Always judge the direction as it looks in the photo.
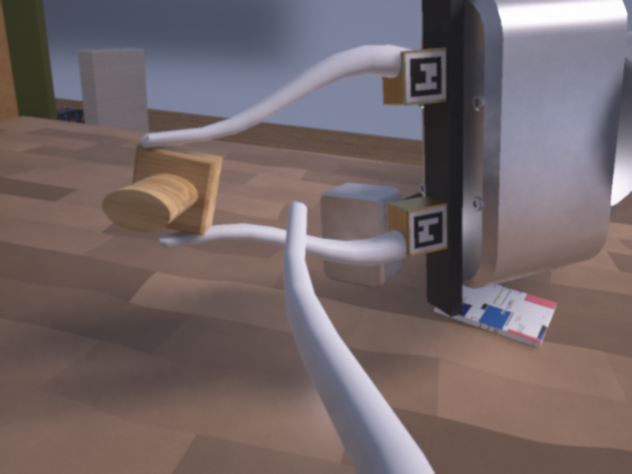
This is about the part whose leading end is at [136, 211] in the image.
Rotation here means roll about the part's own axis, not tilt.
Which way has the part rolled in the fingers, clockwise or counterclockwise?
Clockwise
